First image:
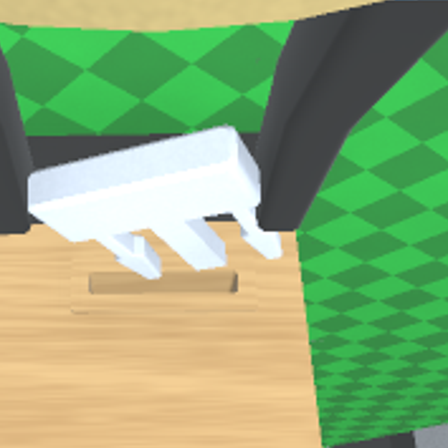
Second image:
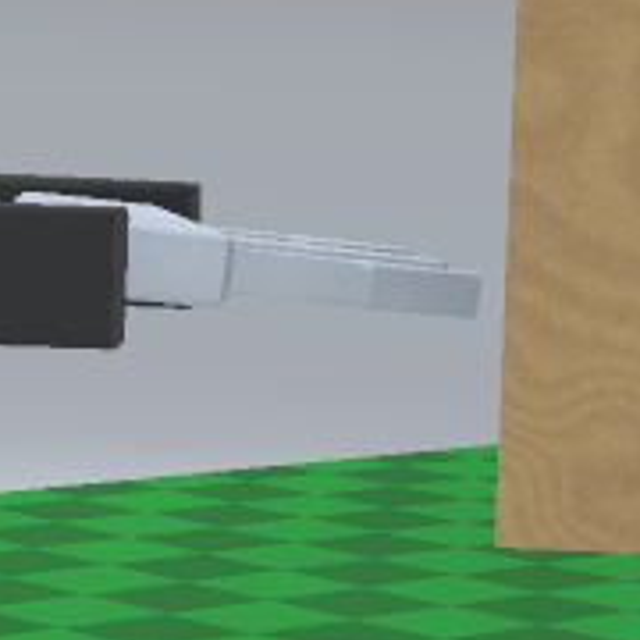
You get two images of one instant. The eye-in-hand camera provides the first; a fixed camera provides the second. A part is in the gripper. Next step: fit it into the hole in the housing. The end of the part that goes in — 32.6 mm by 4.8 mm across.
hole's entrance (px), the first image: (163, 282)
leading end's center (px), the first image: (211, 257)
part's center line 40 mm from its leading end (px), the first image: (135, 181)
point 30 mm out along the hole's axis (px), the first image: (167, 216)
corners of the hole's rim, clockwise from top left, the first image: (89, 272), (236, 270), (238, 292), (88, 294)
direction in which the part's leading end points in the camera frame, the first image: [0.41, 0.32, 0.85]
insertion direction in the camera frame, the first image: [0.02, 0.45, 0.89]
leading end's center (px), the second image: (438, 282)
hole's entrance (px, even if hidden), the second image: (540, 294)
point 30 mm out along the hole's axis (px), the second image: (267, 282)
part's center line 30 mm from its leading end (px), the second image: (178, 254)
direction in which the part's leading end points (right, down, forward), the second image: [0.90, 0.12, 0.41]
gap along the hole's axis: 1.21 cm
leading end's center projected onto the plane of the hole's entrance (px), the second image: (546, 287)
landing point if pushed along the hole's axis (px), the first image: (207, 281)
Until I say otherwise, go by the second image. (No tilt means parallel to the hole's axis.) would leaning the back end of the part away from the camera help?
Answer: yes
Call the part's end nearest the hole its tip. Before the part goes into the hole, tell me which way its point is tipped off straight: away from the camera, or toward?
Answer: Away
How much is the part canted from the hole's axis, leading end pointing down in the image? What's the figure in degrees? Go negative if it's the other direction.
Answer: 4
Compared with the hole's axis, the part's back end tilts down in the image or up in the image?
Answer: up
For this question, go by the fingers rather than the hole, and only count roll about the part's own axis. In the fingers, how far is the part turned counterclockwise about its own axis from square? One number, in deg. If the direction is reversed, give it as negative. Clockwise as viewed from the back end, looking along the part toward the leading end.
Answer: 1
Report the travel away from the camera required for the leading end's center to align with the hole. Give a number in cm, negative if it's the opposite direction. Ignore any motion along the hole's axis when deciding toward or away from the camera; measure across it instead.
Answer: -0.97
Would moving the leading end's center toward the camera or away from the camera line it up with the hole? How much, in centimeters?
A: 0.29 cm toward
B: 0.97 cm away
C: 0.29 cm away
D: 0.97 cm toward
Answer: D
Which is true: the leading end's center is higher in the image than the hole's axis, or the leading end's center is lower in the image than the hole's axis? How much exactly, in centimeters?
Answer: higher, 0.09 cm
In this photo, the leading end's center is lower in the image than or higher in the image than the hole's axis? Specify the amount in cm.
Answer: higher, 0.09 cm
